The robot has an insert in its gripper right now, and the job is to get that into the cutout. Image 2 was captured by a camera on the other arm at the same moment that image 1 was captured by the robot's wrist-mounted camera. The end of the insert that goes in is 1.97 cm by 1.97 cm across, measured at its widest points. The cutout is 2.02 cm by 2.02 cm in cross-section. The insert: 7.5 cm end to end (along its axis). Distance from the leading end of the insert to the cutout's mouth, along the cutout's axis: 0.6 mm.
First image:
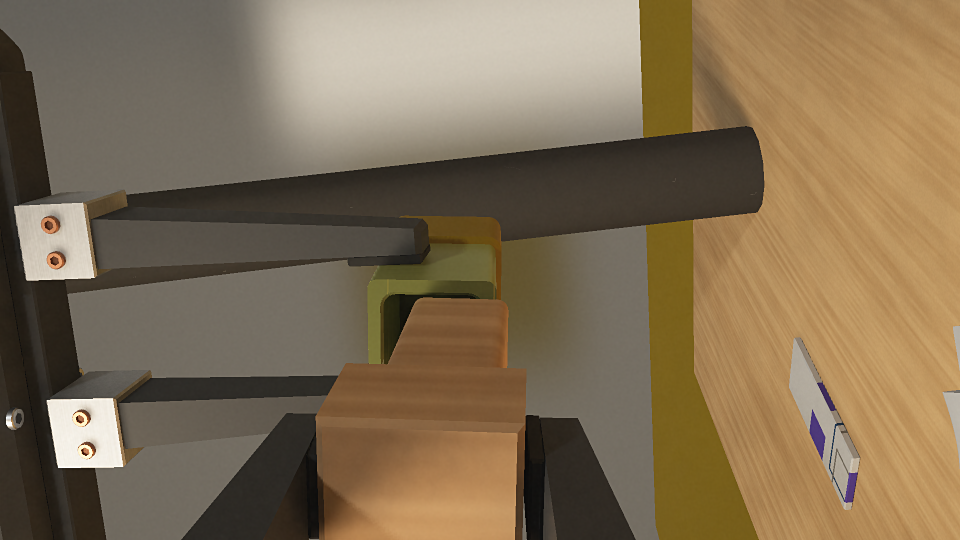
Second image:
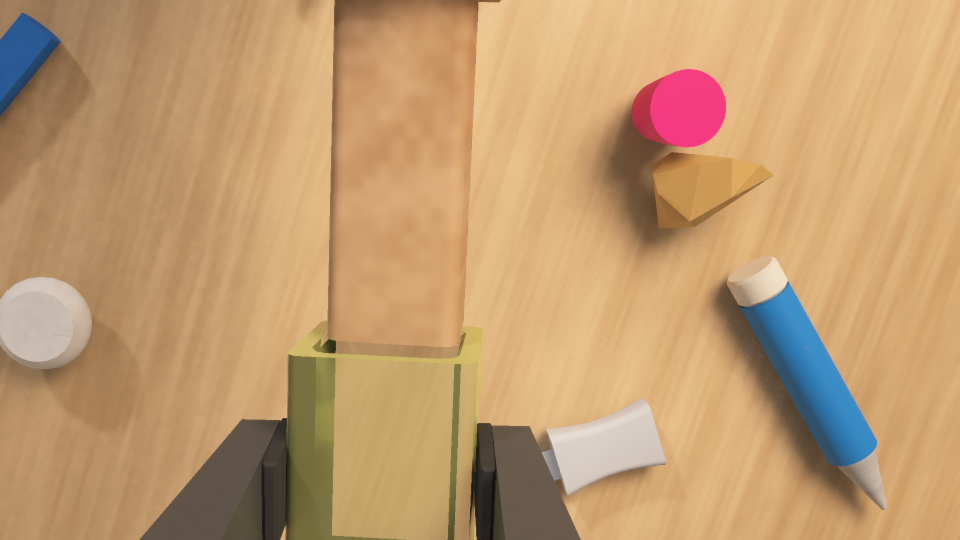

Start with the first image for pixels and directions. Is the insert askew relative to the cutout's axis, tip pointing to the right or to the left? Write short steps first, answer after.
Tip at (460, 344)
50 mm back along its center line: (437, 442)
If it were straight, that would be at (450, 440)
The difference has a component of 12.7 px to the left
At about 6.32 px/mm, that's 12.7 / 6.32 = 2.0 mm
Its tail end leans asin(2.0 / 50) = 2° that way, so its tip points to the right
Answer: right
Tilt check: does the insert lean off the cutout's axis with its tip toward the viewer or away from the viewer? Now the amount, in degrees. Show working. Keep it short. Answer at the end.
Tip at (460, 344)
50 mm back along its center line: (437, 442)
If it were straight, that would be at (450, 440)
The difference has a component of 4.6 px away from the viewer
At about 5.9 px/mm, that's 4.6 / 5.9 = 0.8 mm
Its tail end leans asin(0.8 / 50) = 1° that way, so its tip points toward the viewer
Answer: toward, 1 degree
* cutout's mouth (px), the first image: (431, 342)
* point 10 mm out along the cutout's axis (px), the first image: (428, 357)
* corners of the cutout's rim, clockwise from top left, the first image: (383, 294), (480, 296), (479, 388), (383, 387)
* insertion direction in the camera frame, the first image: [0.02, -0.23, 0.97]
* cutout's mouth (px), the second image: (392, 340)
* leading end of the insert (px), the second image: (398, 328)
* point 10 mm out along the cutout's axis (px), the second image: (394, 275)
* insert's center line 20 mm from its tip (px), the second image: (403, 202)
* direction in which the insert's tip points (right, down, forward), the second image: [-0.05, 0.98, 0.18]
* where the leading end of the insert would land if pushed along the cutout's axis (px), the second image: (398, 332)
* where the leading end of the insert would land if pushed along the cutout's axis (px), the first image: (460, 343)
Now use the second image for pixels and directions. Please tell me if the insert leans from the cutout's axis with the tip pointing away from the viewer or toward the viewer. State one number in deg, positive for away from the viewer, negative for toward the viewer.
2
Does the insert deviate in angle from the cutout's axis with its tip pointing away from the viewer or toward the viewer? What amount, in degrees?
away, 2 degrees
